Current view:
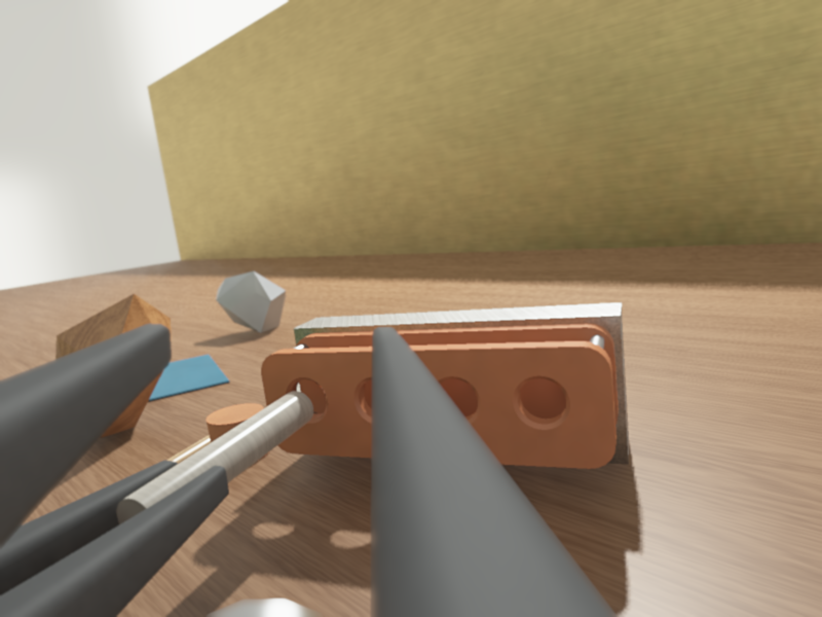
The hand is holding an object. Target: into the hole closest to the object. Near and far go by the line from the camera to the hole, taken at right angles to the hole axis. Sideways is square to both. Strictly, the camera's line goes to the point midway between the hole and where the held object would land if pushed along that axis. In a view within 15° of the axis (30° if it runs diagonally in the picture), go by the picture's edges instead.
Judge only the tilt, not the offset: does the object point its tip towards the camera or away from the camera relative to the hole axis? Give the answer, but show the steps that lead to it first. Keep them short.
If it were straight, the object would be seen about 38° from end-on
It's seen about 40° from end-on
Its rear end leans 40 - 38 = 2° away from the camera, so its tip points towards the camera
Answer: Towards

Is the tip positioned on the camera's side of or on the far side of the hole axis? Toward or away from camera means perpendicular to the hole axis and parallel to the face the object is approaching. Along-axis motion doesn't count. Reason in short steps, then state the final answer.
Tip at (298, 407), hole at (306, 400)
Gap along the axis ≈ 8.5 mm
Pushed straight in, it lands at (309, 399)
Its miss has a component of 3.2 px towards the camera
Scale that way ≈ 2.09 px/mm
Offset = 3.2 / 2.09 = 1.5 mm
Answer: Camera's side

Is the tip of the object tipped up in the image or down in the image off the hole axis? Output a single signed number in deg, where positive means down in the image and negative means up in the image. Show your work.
Tip at (298, 407)
30 mm back along its center line: (249, 441)
If it were straight, that would be at (251, 440)
The difference has a component of 0.0 px up in the image
At about 3.01 px/mm, that's 0.0 / 3.01 = 0.0 mm
Its rear end leans asin(0.0 / 30) = 0° that way
Answer: 0

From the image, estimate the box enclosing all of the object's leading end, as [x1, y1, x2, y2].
[283, 391, 313, 423]

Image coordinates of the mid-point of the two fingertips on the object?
(198, 475)

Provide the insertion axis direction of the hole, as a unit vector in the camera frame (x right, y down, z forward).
[0.35, -0.21, 0.91]

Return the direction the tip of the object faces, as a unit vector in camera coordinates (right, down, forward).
[0.37, -0.23, 0.90]
